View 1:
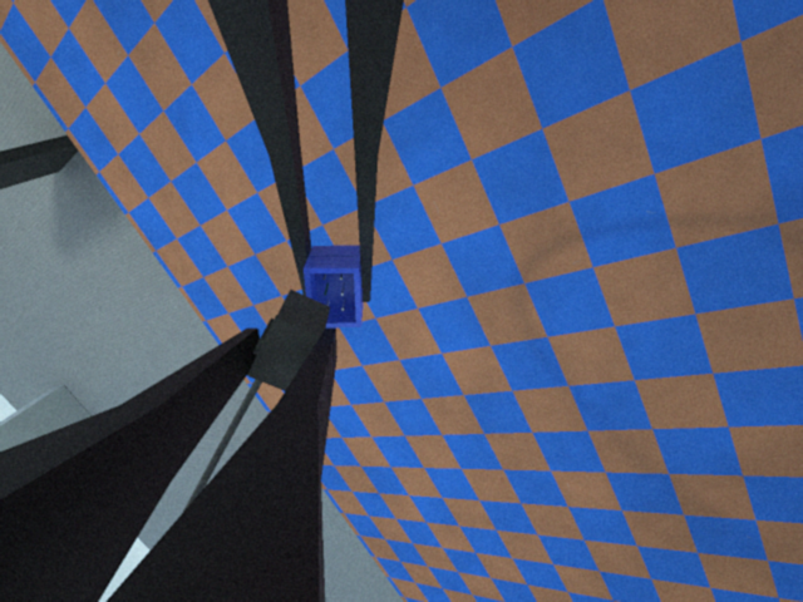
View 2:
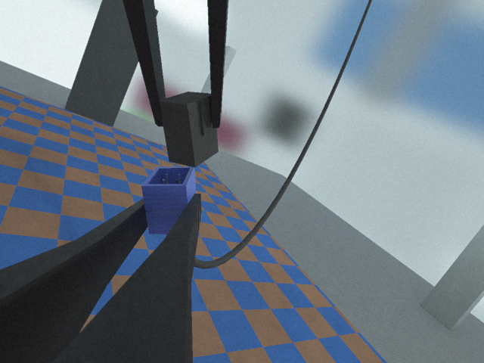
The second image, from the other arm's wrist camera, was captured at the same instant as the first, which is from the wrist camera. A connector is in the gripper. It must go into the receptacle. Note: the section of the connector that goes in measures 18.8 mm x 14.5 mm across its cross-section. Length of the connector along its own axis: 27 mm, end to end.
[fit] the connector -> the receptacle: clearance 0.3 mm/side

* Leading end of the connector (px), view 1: (299, 321)
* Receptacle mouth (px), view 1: (333, 299)
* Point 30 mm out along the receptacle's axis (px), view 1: (323, 343)
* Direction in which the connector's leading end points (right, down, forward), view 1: [-0.07, -0.34, 0.94]
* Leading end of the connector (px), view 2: (194, 157)
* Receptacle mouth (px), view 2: (170, 175)
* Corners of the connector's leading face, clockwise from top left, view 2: (169, 162), (194, 147), (218, 152), (195, 168)
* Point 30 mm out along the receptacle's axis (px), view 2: (162, 109)
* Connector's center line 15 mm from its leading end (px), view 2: (190, 125)
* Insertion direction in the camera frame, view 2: [0.00, 0.92, 0.40]
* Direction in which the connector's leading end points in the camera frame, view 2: [0.03, 0.87, 0.49]
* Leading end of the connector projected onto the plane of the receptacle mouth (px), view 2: (195, 171)
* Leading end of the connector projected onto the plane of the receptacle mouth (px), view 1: (302, 311)
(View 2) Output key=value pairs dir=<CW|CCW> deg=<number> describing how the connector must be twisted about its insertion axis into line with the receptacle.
dir=CCW deg=28
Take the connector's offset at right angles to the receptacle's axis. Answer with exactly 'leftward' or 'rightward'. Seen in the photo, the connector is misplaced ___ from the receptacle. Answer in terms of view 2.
rightward
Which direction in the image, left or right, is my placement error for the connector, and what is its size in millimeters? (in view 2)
Right, 11.9 mm
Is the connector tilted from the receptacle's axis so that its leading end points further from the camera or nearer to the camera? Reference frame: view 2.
Further
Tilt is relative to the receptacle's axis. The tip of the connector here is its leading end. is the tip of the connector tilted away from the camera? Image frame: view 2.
yes
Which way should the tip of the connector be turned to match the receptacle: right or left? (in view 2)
Left
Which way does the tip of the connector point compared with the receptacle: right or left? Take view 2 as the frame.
Right
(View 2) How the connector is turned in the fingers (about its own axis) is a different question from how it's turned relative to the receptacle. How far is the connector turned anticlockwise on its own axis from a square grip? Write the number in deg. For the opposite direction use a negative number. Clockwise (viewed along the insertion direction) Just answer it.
-28
